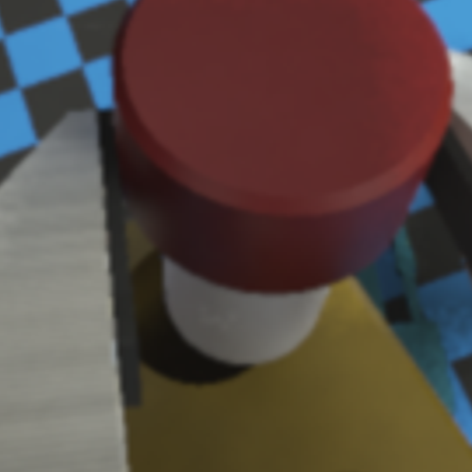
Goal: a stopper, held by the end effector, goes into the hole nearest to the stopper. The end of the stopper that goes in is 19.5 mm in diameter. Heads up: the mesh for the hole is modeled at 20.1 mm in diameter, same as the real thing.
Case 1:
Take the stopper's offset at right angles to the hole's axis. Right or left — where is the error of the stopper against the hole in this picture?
Right
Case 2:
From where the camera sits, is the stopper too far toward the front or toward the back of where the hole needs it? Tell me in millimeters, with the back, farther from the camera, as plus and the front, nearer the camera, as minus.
-0.8 mm
